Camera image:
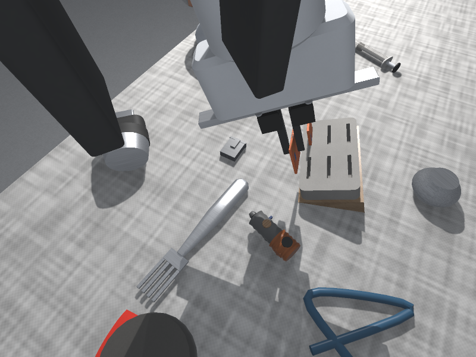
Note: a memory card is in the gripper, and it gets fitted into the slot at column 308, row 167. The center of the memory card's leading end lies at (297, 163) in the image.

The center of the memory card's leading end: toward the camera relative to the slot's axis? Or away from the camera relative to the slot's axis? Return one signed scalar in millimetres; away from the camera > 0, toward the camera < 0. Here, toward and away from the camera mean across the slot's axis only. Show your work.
Leading end at (297, 163), slot at (308, 167)
Gap along the axis ≈ 9.8 mm
Pushed straight in, it lands at (299, 169)
Its miss has a component of 0.1 px toward the camera
Scale that way ≈ 0.86 px/mm
Offset = 0.1 / 0.86 = 0.1 mm
Final answer: -0.1
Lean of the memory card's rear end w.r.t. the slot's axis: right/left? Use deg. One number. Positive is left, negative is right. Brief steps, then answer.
Leading end at (297, 163)
30 mm back along its center line: (292, 140)
If it were straight, that would be at (292, 140)
The difference has a component of 0.0 px left
At about 1.25 px/mm, that's 0.0 / 1.25 = 0.0 mm
Its rear end leans asin(0.0 / 30) = 0° that way
Final answer: 0
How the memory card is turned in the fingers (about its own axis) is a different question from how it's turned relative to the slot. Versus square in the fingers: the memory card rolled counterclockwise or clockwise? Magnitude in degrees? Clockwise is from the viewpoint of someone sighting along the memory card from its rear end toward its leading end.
Clockwise, 15 deg
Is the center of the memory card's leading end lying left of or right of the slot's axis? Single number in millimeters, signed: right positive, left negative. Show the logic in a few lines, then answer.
Leading end at (297, 163), slot at (308, 167)
Gap along the axis ≈ 9.8 mm
Pushed straight in, it lands at (299, 169)
Its miss has a component of 9.8 px left
Scale that way ≈ 1.11 px/mm
Offset = 9.8 / 1.11 = 8.8 mm
Final answer: -8.8
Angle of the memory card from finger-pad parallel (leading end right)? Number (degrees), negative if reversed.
0
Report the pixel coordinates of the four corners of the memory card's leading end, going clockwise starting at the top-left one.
(298, 152), (300, 152), (297, 174), (294, 174)
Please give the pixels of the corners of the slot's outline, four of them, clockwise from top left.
(307, 157), (311, 156), (310, 178), (306, 178)
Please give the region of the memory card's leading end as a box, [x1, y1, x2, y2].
[294, 152, 300, 174]
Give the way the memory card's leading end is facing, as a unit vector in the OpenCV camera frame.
[0.30, 0.58, 0.76]
